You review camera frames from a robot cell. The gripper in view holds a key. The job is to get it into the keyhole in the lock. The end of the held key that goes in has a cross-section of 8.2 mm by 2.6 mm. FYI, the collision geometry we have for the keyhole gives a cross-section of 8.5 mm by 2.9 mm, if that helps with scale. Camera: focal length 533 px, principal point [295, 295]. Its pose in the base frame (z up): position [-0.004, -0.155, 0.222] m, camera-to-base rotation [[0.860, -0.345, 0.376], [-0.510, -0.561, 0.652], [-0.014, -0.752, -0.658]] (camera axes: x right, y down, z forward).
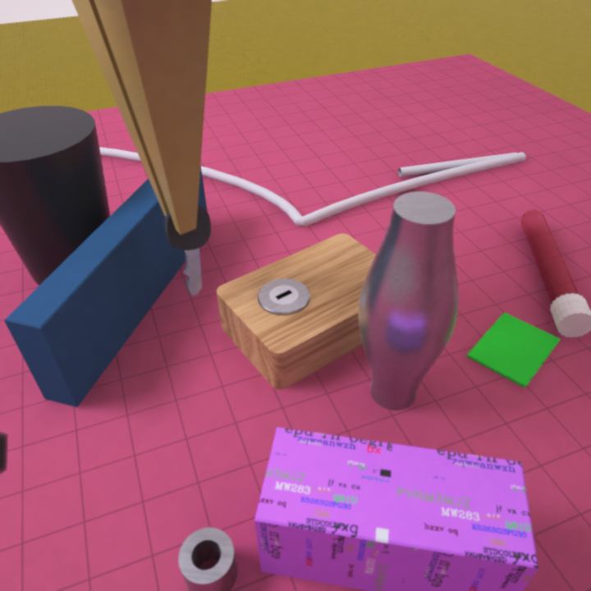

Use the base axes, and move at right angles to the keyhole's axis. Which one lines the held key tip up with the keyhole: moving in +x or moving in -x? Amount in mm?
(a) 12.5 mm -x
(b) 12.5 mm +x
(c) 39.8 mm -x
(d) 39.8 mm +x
d
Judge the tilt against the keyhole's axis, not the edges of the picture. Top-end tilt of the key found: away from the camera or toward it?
The top end is tilted 22.4° away from the camera.
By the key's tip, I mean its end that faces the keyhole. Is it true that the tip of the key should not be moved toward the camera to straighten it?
Yes
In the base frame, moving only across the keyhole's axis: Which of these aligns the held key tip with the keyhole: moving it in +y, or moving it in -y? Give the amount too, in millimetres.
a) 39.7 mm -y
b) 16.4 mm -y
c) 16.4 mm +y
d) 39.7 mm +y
b
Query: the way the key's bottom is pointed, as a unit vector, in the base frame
[-0.20, -0.33, -0.92]
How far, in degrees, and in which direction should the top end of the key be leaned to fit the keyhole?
3.4° to the left
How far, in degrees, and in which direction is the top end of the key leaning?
3.4° to the right
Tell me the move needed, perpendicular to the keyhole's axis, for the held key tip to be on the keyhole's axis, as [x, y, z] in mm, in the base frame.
[39.8, -16.4, 0.0]
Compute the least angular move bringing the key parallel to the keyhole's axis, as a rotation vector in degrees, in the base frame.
[19, -12, 0]
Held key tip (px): [193, 294]
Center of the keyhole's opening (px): [283, 294]
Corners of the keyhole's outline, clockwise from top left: [275, 296], [289, 289], [292, 292], [278, 299]
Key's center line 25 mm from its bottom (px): [189, 242]
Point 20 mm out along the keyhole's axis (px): [282, 262]
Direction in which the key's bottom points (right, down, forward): [0.01, 0.95, 0.32]
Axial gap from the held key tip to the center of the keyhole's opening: 6.2 mm
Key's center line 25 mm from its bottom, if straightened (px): [185, 251]
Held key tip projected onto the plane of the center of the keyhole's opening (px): [195, 304]
